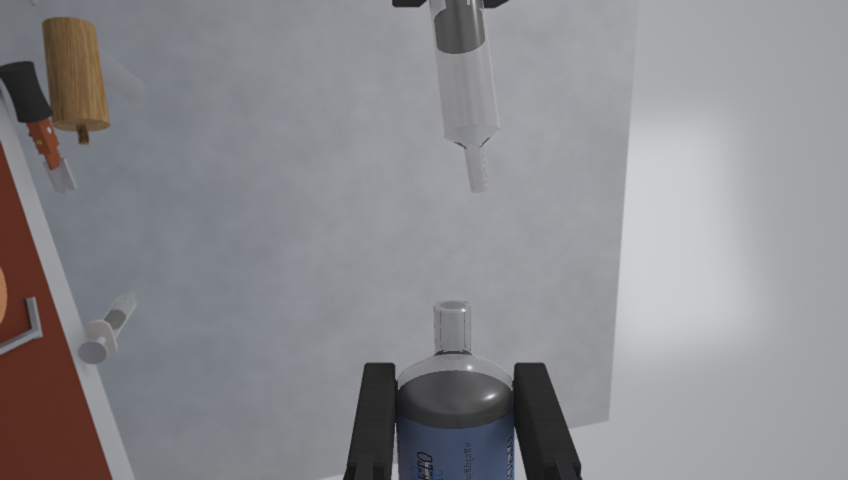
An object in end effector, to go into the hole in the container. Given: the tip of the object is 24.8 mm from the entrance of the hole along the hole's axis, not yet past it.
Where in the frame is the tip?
[478, 191]

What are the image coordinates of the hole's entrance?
[452, 305]

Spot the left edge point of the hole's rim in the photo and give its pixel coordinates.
[439, 305]

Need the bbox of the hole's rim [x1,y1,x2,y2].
[439, 301, 464, 309]

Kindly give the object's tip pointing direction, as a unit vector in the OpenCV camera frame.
[0.10, 0.99, -0.14]

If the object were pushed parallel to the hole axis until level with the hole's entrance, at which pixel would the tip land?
[480, 297]

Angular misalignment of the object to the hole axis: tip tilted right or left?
Right

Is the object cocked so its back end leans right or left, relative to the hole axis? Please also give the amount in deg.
5° left

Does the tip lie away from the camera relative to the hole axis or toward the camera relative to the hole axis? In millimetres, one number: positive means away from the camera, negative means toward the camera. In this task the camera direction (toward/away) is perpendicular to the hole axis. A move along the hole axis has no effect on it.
4.9

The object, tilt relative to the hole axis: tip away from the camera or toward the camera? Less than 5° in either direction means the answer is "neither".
Toward

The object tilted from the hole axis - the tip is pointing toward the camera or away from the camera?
Toward

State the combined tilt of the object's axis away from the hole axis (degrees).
21
